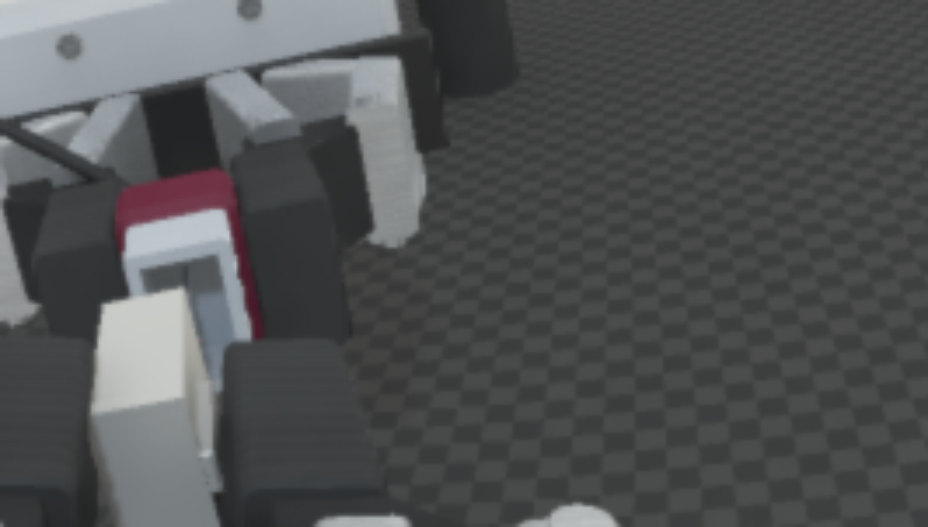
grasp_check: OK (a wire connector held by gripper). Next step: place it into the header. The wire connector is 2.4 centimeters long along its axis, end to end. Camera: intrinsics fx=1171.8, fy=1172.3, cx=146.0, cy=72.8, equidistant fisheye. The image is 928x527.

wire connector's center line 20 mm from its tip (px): (156, 460)
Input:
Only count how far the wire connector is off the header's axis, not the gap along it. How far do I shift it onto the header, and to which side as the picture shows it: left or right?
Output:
3.5 mm to the right
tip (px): (160, 357)
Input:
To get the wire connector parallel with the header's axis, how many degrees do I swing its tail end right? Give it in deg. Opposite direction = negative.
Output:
+1
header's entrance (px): (192, 323)
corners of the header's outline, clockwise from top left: (139, 269), (217, 253), (243, 374), (168, 389)
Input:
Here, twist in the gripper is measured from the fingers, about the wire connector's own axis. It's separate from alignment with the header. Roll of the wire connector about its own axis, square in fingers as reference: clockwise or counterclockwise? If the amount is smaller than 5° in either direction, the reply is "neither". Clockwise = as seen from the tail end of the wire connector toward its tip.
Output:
counterclockwise
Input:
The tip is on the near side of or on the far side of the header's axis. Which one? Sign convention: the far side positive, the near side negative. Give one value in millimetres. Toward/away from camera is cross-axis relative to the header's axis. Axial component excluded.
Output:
-0.8
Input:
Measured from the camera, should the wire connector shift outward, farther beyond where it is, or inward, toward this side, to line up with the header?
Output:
Outward
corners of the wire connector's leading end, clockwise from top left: (103, 303), (183, 286), (216, 408), (139, 423)
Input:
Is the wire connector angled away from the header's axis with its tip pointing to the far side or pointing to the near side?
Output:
near side
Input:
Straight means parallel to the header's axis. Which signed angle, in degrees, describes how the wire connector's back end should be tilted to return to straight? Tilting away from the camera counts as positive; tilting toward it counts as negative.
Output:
-3°
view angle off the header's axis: 24°
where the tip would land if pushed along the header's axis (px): (161, 317)
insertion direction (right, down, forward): [0.01, -0.20, 0.98]
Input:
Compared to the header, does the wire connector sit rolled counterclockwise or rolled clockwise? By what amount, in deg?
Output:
counterclockwise, 1°
